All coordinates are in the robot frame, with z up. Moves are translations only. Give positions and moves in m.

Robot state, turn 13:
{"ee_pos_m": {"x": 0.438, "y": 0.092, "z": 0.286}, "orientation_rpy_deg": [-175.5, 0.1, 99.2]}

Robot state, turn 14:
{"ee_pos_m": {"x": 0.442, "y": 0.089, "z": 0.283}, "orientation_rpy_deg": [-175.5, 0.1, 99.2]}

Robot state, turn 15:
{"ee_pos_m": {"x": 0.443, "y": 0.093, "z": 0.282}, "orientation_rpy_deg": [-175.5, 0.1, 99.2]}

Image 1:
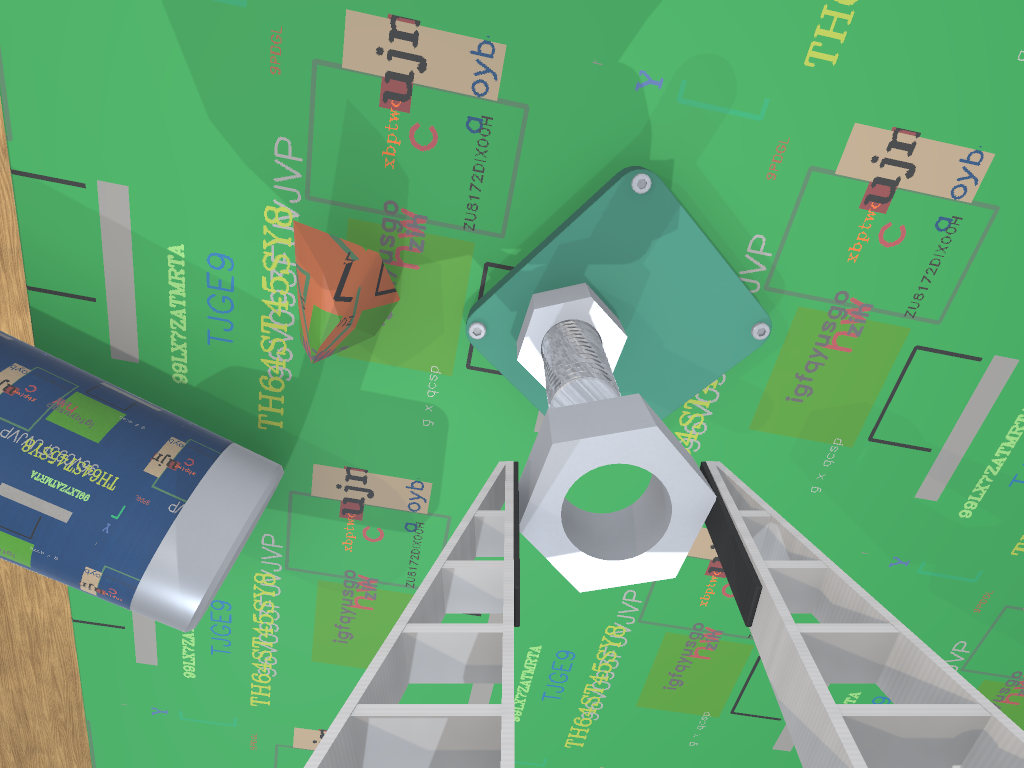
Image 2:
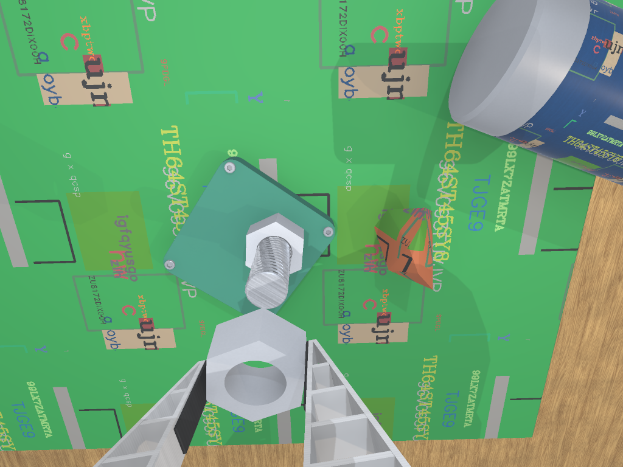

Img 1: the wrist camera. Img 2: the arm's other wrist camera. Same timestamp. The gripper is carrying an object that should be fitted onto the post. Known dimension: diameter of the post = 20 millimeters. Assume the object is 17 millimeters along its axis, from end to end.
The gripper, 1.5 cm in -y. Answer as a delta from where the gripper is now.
{"x": 0.000, "y": -0.015, "z": 0.000}
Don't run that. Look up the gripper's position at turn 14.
{"x": 0.442, "y": 0.089, "z": 0.283}
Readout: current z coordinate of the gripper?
0.282
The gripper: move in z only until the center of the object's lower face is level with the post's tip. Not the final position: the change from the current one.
{"x": 0.000, "y": 0.000, "z": -0.035}
